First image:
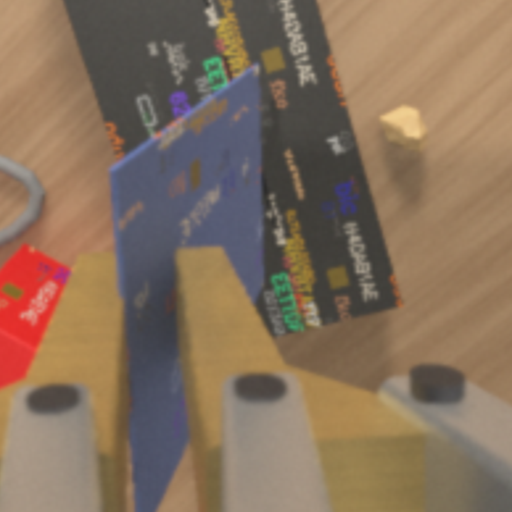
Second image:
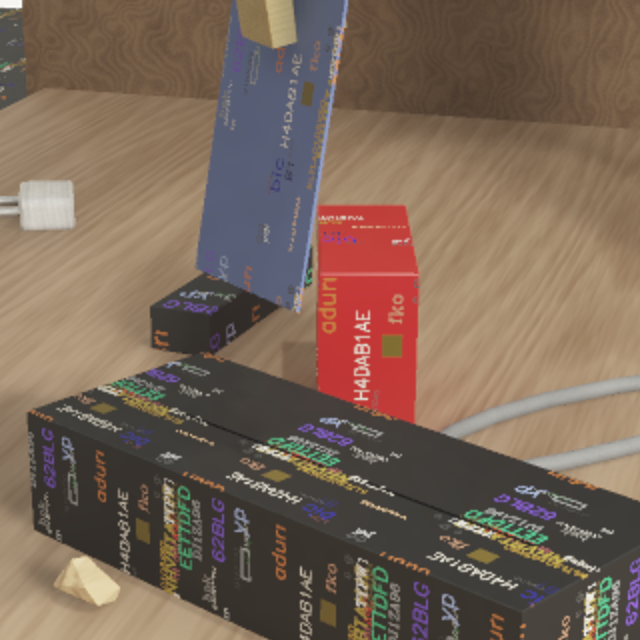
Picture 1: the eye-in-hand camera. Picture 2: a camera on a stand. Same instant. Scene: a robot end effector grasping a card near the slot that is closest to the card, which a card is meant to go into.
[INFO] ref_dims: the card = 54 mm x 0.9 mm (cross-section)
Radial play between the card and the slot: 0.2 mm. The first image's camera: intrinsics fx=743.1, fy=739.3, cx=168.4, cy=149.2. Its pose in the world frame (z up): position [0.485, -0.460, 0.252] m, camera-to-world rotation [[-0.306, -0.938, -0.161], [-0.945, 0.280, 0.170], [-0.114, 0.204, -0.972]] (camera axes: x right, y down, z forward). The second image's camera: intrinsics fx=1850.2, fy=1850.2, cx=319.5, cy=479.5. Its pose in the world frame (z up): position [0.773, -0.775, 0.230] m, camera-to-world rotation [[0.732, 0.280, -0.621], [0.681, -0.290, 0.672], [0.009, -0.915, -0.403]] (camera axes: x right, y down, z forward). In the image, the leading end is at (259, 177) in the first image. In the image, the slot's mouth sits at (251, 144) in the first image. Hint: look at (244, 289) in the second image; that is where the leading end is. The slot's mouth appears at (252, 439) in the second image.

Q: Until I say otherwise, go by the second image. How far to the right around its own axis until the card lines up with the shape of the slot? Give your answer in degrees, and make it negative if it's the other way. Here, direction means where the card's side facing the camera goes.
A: 16
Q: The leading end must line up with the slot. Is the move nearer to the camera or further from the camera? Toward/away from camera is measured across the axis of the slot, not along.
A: further
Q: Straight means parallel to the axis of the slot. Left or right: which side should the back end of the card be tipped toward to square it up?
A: Left
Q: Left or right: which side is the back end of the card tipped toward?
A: Right
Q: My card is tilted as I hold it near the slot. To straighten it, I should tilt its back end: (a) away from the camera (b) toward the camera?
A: b
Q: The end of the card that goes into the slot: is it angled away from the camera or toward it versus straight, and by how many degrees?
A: Toward the camera, 8°
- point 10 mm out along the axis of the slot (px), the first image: (251, 151)
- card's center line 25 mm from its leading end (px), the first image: (235, 212)
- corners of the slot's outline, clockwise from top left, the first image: (222, 59), (227, 58), (279, 226), (274, 227)
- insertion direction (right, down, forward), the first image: [0.11, -0.20, 0.97]
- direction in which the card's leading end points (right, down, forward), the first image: [0.31, -0.25, 0.92]
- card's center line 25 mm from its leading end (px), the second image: (258, 195)
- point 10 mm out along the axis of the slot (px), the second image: (251, 405)
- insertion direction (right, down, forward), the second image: [-0.01, 0.92, 0.40]
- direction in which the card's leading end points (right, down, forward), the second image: [-0.16, 0.95, 0.26]
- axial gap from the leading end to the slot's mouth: 43.1 mm
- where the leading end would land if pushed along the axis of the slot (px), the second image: (246, 441)
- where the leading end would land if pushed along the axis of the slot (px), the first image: (258, 142)
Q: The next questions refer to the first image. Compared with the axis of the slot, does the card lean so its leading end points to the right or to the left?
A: right
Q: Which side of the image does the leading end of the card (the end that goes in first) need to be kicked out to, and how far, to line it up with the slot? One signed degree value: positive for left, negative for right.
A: 12°
